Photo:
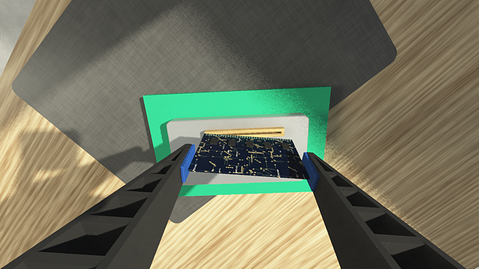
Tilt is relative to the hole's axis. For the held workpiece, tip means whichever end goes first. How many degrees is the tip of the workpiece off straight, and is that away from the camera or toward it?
8°, toward the camera
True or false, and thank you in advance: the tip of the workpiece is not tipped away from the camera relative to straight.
True
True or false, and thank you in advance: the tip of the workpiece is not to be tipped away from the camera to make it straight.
False
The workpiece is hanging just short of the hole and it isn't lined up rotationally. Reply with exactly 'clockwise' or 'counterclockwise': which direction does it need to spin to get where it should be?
counterclockwise
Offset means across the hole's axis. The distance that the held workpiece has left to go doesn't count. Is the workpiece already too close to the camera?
Yes
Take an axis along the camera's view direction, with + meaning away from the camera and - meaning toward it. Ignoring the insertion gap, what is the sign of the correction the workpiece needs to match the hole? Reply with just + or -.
+
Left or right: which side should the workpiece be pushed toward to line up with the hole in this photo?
left
